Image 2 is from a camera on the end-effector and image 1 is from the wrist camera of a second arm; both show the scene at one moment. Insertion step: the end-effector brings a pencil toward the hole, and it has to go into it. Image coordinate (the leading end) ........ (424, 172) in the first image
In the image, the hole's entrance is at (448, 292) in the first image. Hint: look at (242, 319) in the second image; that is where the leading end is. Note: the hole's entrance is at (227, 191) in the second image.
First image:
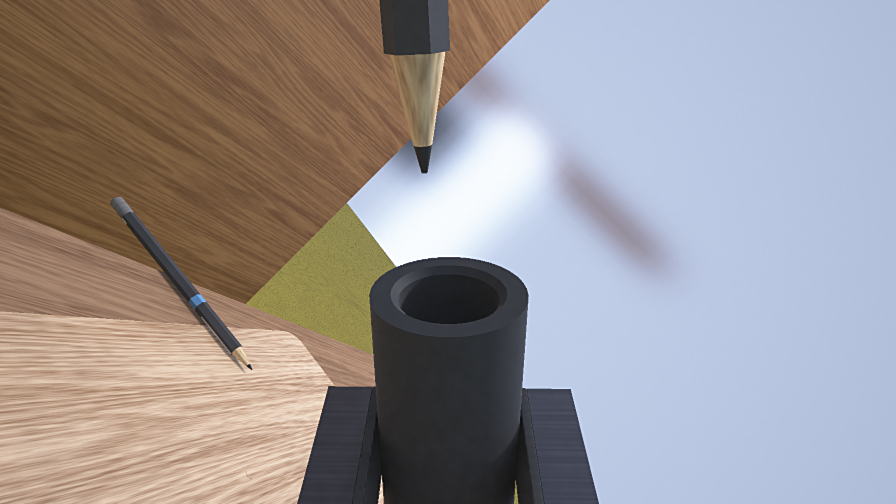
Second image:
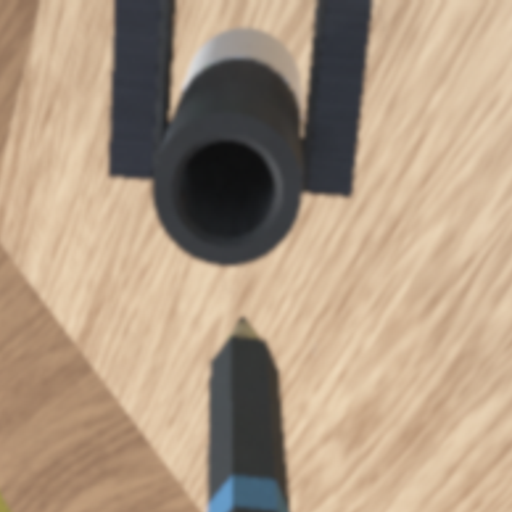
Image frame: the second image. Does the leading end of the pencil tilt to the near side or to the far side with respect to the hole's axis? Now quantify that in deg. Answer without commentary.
Near side, 2 degrees

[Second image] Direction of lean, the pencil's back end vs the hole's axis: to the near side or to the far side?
Far side

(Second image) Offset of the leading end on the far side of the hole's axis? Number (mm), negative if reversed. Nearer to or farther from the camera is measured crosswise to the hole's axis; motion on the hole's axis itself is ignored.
12

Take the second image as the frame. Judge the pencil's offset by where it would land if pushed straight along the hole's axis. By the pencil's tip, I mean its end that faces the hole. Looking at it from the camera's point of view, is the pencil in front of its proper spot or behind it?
behind
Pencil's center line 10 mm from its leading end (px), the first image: (419, 92)
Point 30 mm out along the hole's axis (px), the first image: (448, 12)
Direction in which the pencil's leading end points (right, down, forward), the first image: [0.05, 0.91, 0.40]
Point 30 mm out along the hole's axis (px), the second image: (215, 261)
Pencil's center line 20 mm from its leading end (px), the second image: (245, 384)
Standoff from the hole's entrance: 10 mm
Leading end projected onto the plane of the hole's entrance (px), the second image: (245, 293)
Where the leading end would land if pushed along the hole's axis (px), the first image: (426, 246)

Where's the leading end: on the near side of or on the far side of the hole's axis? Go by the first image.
Far side

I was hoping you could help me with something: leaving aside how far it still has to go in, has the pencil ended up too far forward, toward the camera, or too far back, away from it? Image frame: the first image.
back
